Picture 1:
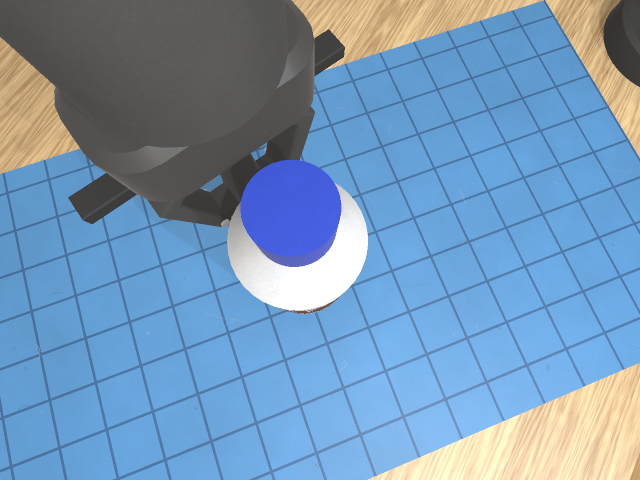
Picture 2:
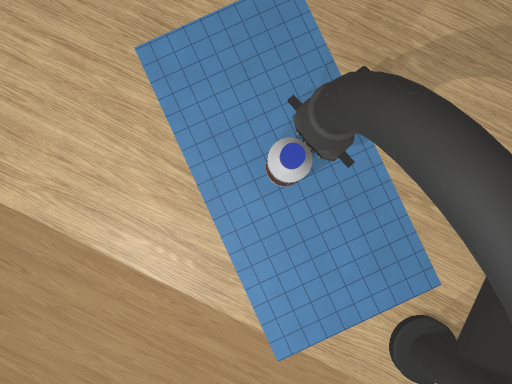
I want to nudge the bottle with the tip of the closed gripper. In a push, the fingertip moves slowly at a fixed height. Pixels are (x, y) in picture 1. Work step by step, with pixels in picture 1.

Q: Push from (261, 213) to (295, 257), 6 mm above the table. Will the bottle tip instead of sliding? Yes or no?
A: Center of mass: (301, 255)
The push is 6 mm up, and the edge of the base is 27 mm past the center of mass.
Tipping takes table friction over about 4.5, and most tables have less.
Answer: No
